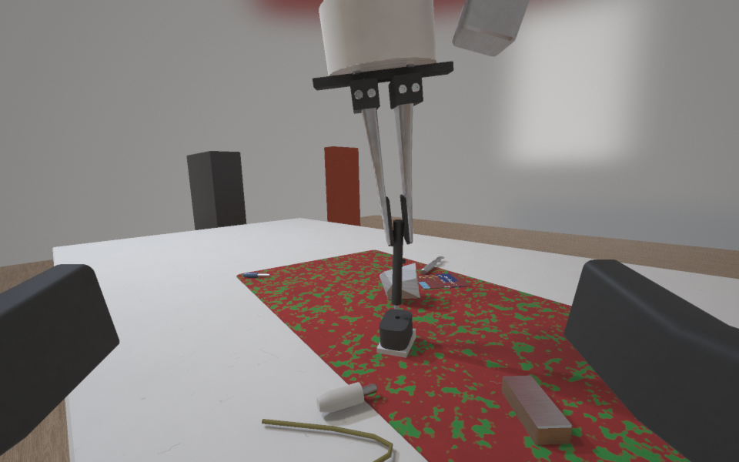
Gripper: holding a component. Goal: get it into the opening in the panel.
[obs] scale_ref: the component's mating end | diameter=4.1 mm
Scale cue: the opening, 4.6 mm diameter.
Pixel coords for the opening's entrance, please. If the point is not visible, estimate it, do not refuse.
(397,317)

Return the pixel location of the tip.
(396,308)

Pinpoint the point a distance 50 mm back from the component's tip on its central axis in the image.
(397,251)

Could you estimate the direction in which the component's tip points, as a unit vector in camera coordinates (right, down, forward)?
[0.00, 0.95, 0.30]

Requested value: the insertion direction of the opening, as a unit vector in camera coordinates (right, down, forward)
[0.07, 0.95, 0.30]

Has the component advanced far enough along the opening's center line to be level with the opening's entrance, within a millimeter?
No

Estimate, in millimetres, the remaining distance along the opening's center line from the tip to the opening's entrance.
8 mm

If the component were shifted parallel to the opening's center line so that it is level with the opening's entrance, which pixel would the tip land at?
(396,316)

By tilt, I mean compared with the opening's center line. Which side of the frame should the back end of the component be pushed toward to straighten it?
Left

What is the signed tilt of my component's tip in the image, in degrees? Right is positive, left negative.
-4°

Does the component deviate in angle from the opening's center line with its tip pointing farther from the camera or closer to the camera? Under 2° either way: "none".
none

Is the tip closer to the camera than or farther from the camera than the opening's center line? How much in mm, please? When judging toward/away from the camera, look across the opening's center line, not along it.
Farther, 1 mm
